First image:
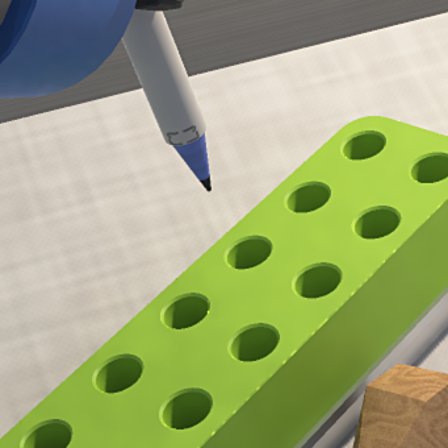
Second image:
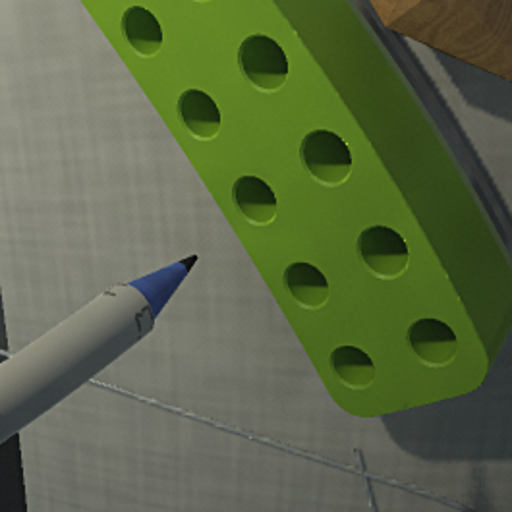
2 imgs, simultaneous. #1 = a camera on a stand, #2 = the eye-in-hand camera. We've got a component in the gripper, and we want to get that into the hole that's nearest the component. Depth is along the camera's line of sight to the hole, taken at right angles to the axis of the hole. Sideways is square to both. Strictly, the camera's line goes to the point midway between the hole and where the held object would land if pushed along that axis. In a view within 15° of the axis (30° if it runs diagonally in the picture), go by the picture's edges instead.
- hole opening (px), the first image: (253, 342)
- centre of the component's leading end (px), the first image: (209, 190)
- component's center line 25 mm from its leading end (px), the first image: (180, 118)
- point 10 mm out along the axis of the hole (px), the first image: (244, 319)
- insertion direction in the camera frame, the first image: [0.21, 0.71, 0.67]
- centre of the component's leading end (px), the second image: (195, 256)
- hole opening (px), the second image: (325, 158)
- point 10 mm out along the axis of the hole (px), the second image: (308, 174)
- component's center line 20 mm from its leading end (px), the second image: (133, 306)
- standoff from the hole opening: 58.5 mm
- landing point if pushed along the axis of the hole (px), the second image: (322, 146)
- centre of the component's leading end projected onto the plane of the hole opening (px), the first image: (263, 336)

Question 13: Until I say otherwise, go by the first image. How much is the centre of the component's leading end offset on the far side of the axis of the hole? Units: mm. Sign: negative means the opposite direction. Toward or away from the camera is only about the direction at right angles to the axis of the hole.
0.8

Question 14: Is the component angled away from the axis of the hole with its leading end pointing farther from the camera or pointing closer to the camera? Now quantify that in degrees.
1° closer

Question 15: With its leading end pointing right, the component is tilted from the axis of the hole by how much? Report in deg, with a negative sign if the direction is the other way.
2

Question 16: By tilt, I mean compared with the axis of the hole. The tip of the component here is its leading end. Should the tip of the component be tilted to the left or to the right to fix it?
The tip should be tilted to the left.

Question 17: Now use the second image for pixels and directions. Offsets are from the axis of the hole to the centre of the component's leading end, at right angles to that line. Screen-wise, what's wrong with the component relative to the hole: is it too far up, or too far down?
It's too far up on the screen.
